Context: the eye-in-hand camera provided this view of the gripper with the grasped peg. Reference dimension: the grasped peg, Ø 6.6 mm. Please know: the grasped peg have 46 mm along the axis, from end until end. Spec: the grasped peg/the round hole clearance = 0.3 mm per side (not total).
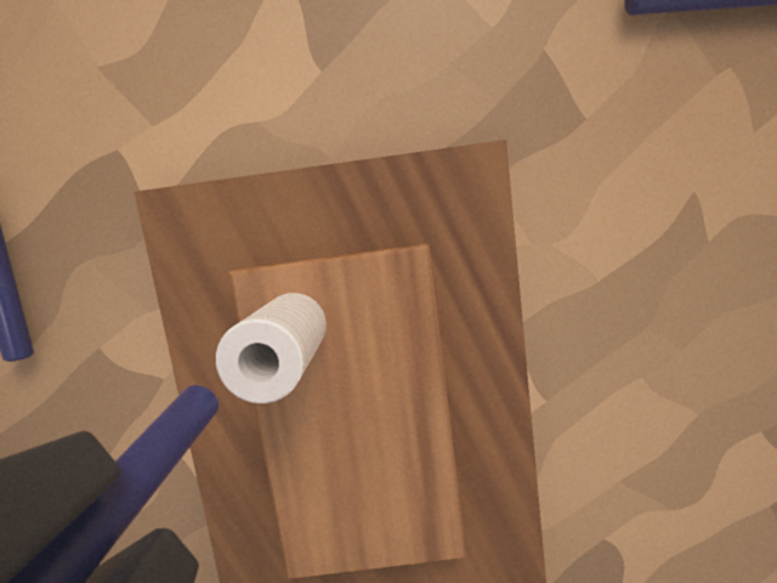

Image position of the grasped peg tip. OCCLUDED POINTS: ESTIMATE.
(202, 399)

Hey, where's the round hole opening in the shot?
(258, 362)

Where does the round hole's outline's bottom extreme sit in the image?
(259, 382)

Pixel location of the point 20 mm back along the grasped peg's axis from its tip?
(124, 488)

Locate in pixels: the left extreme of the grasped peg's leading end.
(187, 398)

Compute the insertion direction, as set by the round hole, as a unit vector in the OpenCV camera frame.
[0.00, -0.16, 0.99]

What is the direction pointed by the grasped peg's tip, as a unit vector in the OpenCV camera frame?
[0.11, -0.36, 0.93]

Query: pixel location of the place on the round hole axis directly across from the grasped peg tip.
(254, 367)

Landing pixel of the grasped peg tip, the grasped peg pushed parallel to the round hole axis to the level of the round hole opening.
(208, 393)

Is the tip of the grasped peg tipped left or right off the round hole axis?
Right

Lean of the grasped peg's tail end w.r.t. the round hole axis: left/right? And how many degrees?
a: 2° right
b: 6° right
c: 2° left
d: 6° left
d

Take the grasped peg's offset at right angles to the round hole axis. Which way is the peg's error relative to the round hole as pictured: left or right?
Left

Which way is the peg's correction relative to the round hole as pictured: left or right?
Right

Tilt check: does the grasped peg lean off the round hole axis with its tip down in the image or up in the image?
Up

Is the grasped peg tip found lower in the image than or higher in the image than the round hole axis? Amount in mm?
5.6 mm lower

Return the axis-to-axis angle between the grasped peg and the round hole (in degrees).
13
